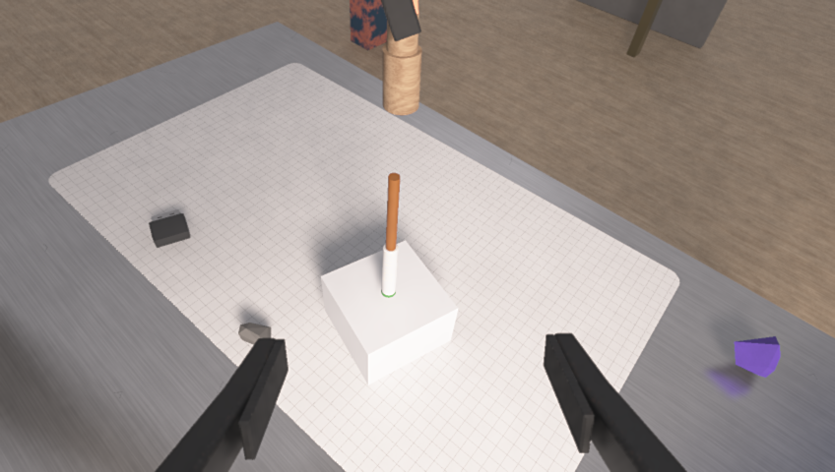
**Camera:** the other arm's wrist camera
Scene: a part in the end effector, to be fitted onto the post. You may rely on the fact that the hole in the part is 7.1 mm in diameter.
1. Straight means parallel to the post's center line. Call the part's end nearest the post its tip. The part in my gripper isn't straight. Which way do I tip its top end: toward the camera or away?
Toward the camera.
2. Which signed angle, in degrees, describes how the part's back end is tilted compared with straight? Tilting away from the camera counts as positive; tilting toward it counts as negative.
+3°
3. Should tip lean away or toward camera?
away
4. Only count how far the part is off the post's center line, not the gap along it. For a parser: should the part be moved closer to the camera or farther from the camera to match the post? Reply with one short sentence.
It should be moved farther from the camera.
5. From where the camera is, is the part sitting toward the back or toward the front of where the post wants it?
front
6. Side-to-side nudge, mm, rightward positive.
-1 mm
